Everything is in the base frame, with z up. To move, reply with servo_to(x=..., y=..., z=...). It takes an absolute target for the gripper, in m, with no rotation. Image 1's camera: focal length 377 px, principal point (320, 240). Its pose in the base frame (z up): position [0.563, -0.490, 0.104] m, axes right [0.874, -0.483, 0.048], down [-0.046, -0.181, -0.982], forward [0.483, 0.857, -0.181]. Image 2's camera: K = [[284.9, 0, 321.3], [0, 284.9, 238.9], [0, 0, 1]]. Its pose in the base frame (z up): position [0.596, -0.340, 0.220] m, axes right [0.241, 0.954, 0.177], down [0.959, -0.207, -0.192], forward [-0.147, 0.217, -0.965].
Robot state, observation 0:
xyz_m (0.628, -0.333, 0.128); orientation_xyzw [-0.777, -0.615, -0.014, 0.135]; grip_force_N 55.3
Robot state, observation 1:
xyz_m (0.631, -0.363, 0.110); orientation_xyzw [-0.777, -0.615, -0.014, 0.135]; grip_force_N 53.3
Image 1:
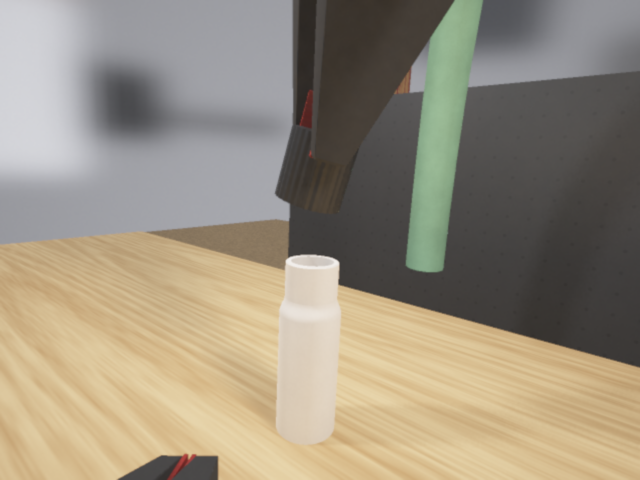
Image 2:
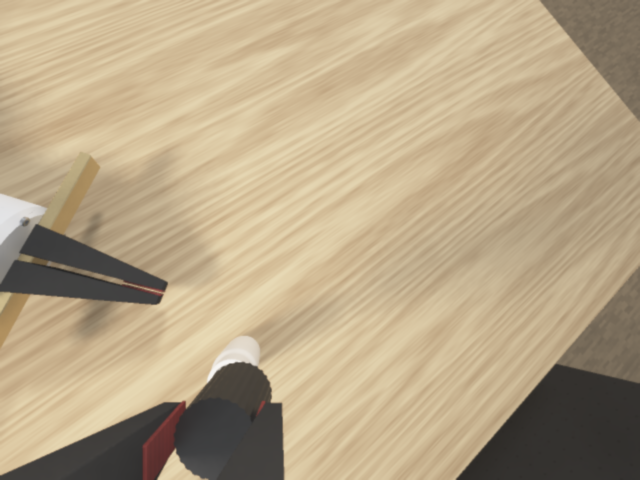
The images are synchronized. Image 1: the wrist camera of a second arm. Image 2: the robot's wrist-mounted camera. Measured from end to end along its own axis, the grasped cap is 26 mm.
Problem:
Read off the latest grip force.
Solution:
53.3 N
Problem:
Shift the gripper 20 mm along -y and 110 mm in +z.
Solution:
servo_to(x=0.631, y=-0.383, z=0.220)
